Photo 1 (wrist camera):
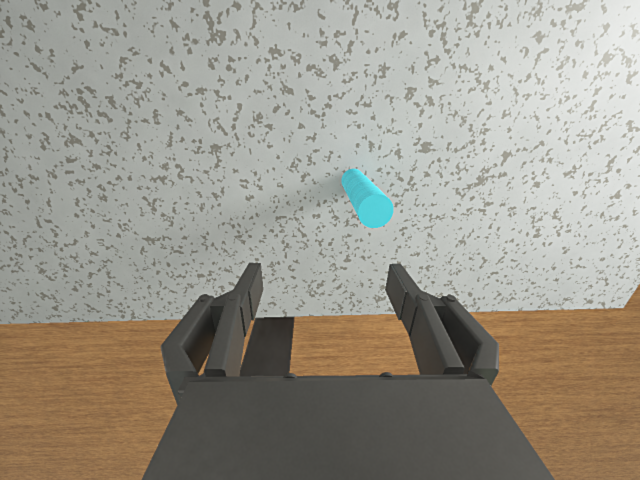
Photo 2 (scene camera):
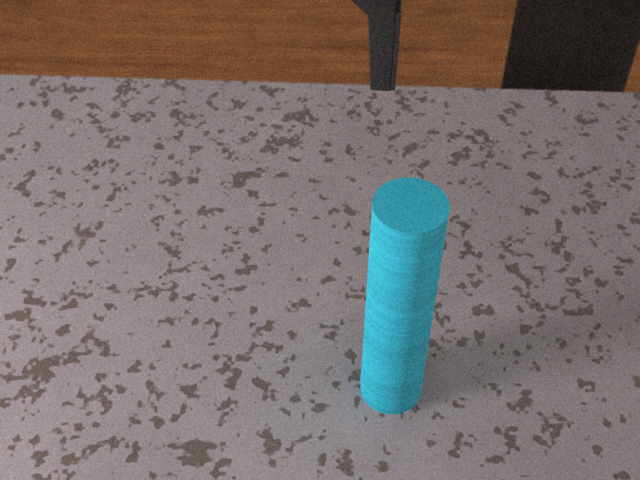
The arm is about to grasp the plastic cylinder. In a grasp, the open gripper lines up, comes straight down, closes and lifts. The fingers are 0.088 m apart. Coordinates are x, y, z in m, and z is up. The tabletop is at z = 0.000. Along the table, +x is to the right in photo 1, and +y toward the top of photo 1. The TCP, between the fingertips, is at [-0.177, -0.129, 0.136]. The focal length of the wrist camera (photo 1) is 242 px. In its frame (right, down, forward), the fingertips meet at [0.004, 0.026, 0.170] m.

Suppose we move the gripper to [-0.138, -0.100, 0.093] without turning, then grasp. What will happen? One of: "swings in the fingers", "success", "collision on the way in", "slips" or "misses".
success

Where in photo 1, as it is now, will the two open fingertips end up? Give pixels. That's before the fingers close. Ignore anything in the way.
[316, 216] and [423, 217]

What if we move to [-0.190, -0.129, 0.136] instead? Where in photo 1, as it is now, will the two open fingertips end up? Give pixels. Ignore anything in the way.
[243, 276] and [368, 277]

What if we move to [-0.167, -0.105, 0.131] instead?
[274, 242] and [402, 243]
